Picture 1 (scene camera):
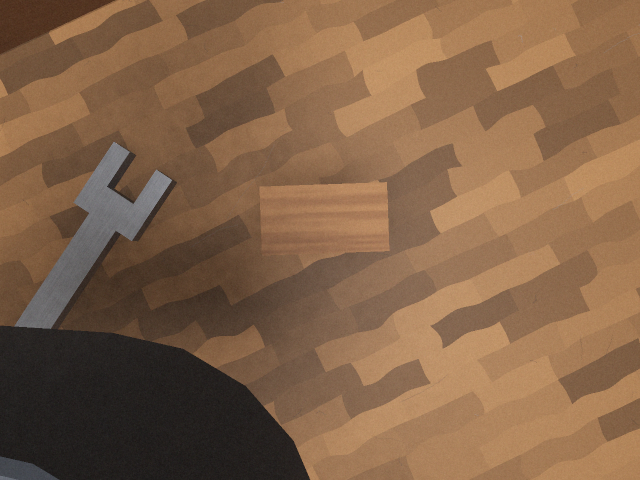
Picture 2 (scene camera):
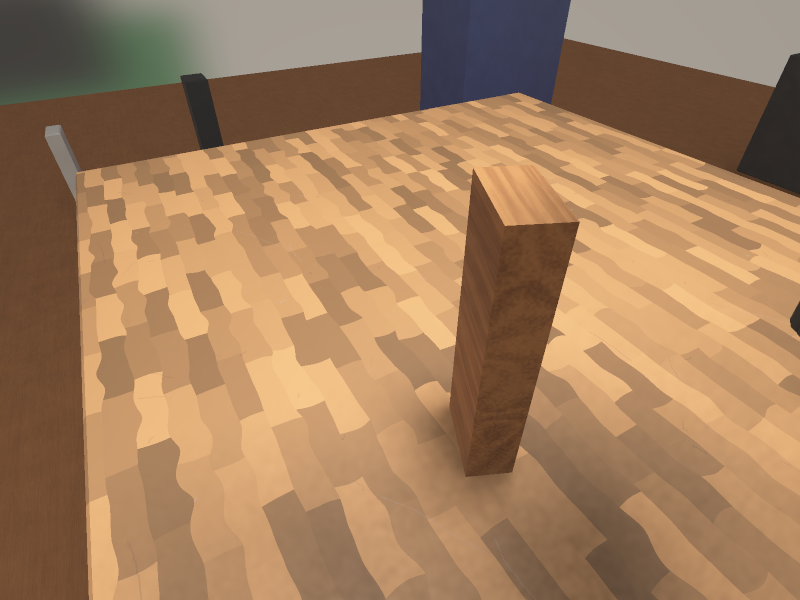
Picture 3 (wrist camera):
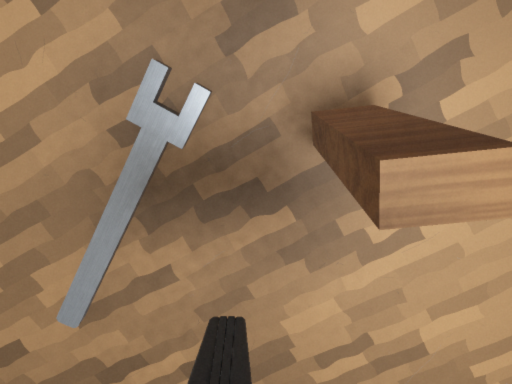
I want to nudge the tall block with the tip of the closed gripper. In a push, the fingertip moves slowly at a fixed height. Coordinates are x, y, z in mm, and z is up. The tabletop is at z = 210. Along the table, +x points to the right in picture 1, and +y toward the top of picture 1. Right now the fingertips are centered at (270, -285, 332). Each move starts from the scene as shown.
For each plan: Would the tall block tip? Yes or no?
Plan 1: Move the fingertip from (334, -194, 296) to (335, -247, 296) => Yes
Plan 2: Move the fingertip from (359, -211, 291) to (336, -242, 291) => Yes
